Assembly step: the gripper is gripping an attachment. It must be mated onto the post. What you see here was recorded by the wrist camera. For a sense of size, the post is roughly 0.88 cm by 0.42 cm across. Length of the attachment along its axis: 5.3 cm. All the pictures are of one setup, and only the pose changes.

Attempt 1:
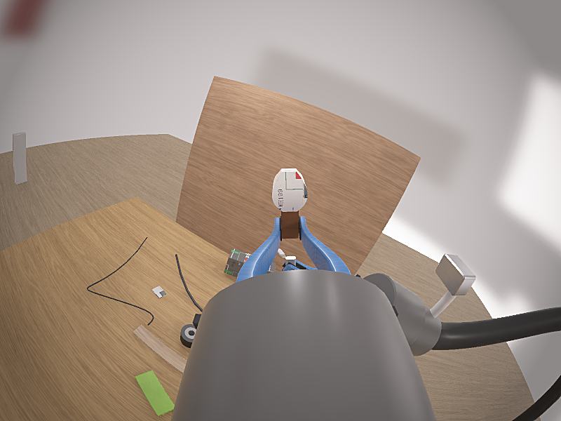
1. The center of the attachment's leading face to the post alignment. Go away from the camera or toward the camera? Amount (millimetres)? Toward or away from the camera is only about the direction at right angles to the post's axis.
0 mm
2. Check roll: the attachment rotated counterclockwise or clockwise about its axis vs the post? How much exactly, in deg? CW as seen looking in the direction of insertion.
0.0°
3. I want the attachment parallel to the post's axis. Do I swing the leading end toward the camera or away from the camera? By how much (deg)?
0.0°
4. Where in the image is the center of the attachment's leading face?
(290, 235)
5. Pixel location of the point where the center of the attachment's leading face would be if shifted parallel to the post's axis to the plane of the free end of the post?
(290, 257)

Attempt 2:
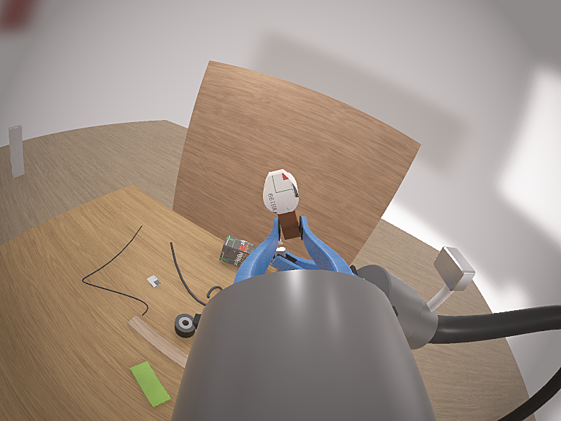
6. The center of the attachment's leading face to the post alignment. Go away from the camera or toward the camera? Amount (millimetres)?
Toward, 4 mm
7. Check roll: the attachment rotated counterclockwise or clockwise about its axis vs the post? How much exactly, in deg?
0.0°
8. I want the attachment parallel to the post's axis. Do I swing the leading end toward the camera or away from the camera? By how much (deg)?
Away, 2.3°
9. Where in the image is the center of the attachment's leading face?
(292, 235)
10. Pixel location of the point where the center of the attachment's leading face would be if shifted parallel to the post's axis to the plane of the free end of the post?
(292, 245)

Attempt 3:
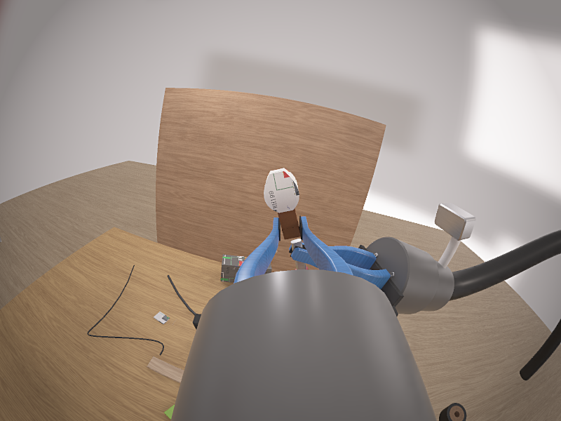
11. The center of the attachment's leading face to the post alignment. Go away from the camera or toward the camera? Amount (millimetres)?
Toward, 1 mm
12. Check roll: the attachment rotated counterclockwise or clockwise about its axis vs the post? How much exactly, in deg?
Clockwise, 11.7°
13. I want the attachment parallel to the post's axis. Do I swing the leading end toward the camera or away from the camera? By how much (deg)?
Away, 3.7°
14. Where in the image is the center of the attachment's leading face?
(292, 235)
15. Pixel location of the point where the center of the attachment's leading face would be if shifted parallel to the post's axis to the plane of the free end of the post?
(293, 240)

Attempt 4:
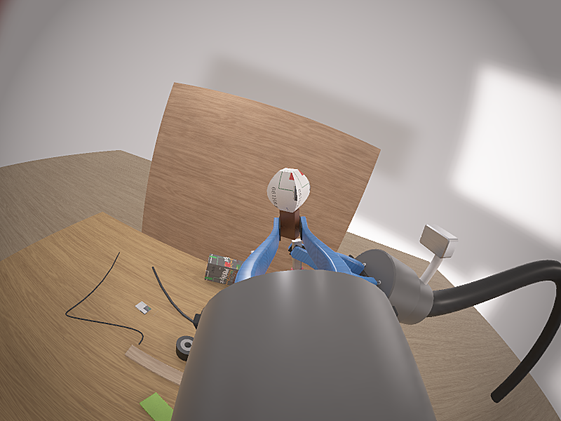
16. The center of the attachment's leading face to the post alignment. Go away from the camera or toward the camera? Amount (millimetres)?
Away, 11 mm
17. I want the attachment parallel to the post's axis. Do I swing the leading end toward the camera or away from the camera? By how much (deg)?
Toward, 1.2°
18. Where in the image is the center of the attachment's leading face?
(290, 235)
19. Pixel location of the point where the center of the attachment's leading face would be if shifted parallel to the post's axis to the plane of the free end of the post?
(290, 247)

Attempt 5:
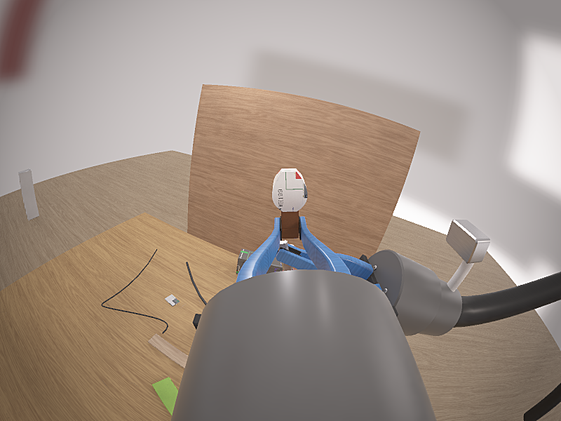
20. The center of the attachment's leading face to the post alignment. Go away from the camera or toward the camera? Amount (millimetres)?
Away, 1 mm
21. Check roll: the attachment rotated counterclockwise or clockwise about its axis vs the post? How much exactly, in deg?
0.0°
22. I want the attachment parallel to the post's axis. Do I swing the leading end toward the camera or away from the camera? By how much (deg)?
Toward, 0.9°
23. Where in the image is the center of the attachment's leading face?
(290, 235)
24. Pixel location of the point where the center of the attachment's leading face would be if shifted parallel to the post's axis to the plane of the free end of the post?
(291, 241)

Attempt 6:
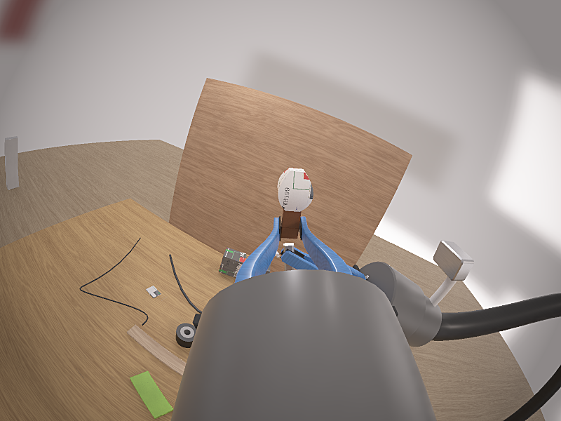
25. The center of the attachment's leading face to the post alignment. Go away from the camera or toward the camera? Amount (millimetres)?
Away, 5 mm
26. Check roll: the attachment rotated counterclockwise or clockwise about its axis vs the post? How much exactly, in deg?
0.0°
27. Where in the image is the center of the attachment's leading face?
(288, 235)
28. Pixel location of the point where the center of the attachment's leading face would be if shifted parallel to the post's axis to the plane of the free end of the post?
(289, 247)

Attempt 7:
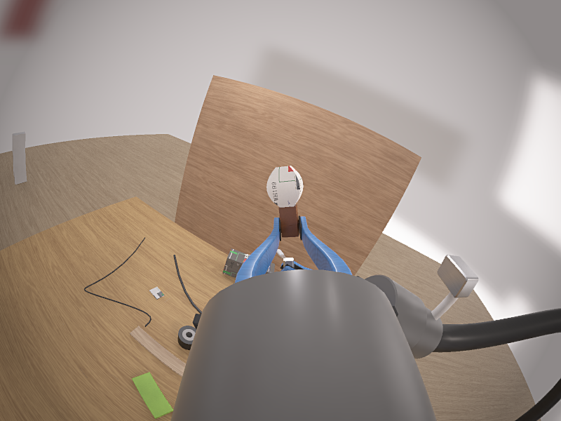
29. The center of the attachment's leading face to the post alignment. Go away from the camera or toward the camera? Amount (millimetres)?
Toward, 3 mm
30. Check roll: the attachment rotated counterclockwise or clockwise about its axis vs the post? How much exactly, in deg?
Clockwise, 10.8°
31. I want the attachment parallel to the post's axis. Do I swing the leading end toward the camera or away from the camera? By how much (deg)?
Away, 14.9°
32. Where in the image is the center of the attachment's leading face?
(291, 235)
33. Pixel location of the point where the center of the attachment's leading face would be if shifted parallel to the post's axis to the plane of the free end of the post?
(291, 257)

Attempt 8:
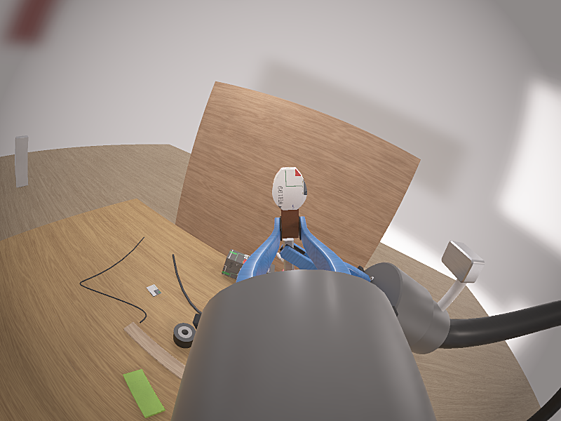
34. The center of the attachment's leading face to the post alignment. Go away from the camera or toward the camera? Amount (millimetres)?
0 mm
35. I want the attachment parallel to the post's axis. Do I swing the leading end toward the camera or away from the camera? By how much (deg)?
Away, 1.7°
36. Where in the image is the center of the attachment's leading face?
(290, 235)
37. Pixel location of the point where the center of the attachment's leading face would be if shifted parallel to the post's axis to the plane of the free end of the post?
(290, 239)
